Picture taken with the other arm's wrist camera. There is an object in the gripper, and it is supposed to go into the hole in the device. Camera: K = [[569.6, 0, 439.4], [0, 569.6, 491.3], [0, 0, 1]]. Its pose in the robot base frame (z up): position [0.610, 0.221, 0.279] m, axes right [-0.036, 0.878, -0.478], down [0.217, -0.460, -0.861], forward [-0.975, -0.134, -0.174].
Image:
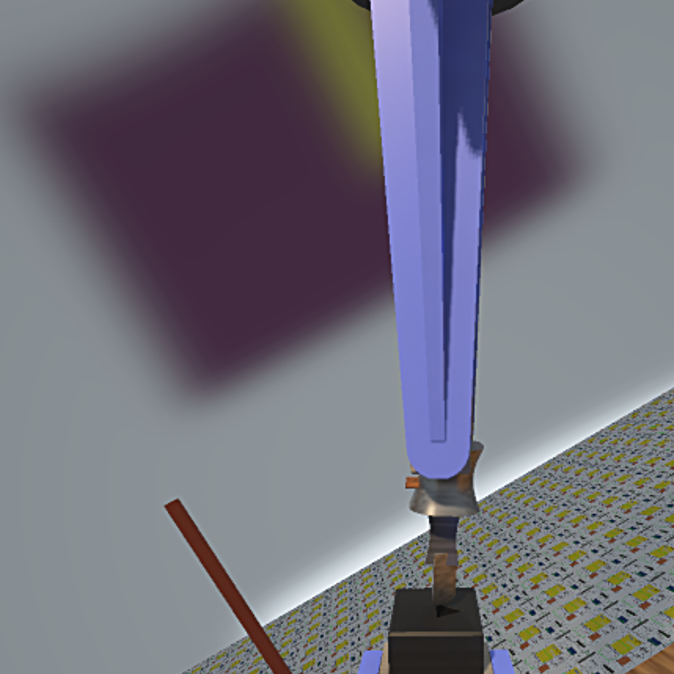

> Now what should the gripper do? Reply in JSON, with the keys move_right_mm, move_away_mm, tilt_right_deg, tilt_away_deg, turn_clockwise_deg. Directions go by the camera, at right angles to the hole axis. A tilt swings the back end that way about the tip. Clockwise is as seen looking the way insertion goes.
{"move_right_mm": 1.4, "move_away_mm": -2.0, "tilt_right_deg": -3, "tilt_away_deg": 2, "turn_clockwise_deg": 2}
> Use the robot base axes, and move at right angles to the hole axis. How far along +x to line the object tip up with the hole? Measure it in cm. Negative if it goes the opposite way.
+0.20
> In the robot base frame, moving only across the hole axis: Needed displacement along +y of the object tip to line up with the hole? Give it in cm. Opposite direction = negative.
+0.13
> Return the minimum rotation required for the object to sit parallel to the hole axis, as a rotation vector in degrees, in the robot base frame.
[3, -2, 1]
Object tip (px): (439, 602)
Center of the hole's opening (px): (445, 610)
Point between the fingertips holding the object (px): (444, 466)
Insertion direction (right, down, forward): [0.00, 0.98, 0.22]
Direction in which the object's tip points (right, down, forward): [-0.04, 0.97, 0.25]
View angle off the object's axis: 64.5°
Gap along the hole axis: 0.13 cm
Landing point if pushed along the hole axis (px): (439, 607)
